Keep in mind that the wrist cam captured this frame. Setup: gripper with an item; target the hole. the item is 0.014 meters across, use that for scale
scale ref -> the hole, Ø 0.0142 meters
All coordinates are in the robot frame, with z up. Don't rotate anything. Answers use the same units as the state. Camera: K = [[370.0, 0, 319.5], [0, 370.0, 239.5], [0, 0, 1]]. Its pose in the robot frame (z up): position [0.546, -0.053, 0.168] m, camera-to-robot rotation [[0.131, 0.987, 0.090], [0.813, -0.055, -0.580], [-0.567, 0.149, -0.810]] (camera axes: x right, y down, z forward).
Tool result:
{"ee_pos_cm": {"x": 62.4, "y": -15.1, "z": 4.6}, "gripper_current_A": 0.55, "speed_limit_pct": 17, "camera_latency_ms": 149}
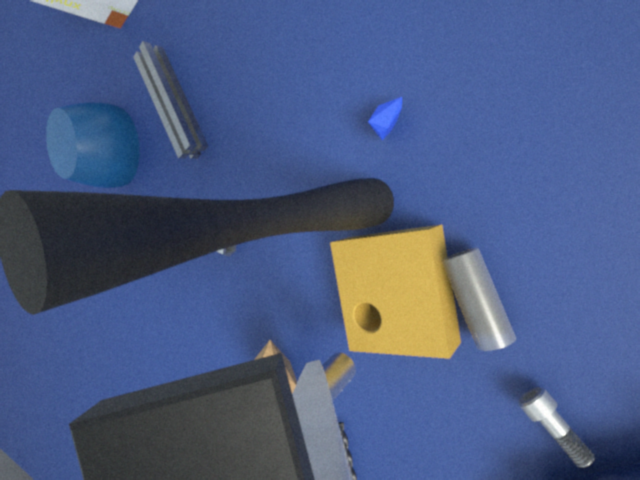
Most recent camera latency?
149 ms
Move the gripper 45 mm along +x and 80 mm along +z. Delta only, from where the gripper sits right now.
{"x": 4.5, "y": 0.0, "z": 8.0}
